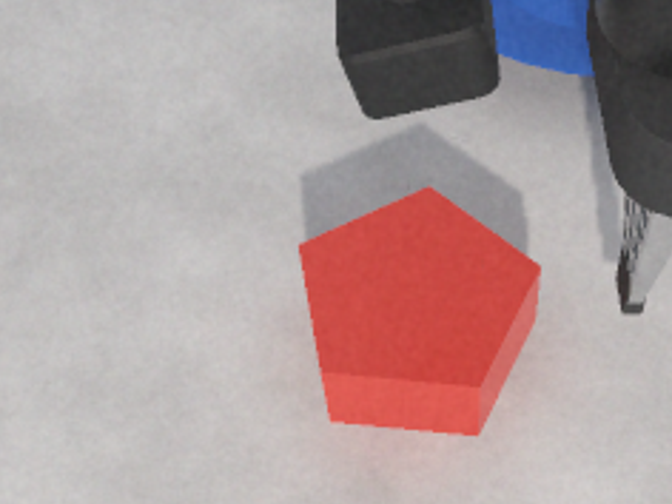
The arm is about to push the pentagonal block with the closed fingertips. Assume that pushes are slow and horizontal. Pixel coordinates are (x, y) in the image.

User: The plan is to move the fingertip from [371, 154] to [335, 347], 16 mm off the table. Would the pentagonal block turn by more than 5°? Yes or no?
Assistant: Yes

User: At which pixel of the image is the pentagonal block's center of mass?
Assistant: [415, 316]
